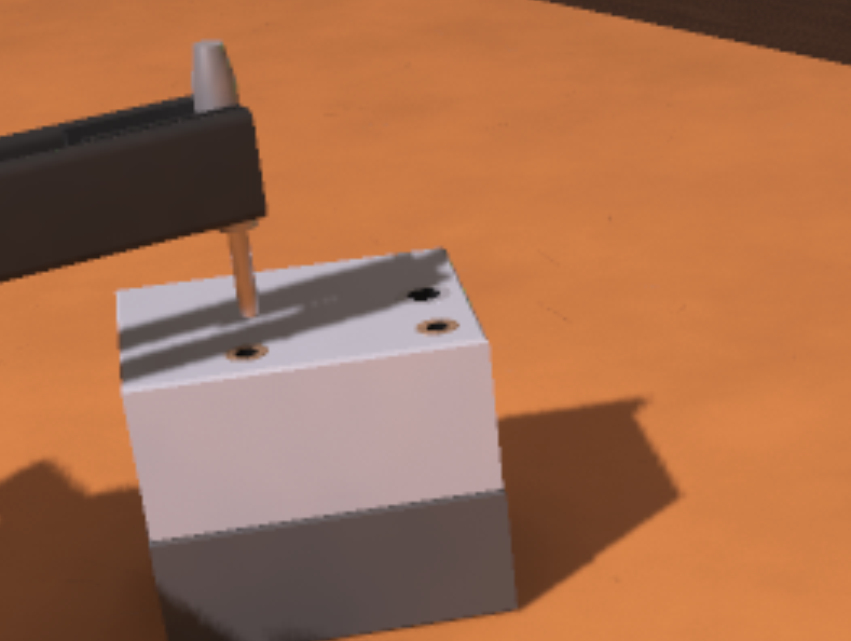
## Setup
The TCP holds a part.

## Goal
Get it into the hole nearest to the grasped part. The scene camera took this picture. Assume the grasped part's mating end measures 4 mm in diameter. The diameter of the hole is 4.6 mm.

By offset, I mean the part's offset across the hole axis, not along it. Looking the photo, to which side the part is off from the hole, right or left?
Right
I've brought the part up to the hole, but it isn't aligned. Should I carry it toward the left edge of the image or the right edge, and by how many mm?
The left edge, 1.9 mm
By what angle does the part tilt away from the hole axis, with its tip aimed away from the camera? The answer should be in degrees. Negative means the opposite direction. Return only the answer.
0
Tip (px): (250, 316)
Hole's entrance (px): (246, 353)
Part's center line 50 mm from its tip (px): (209, 54)
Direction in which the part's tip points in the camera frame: [0.06, 0.84, 0.54]
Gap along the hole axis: 7.0 mm
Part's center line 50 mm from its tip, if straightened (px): (208, 54)
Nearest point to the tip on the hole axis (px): (240, 319)
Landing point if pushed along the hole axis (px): (255, 350)
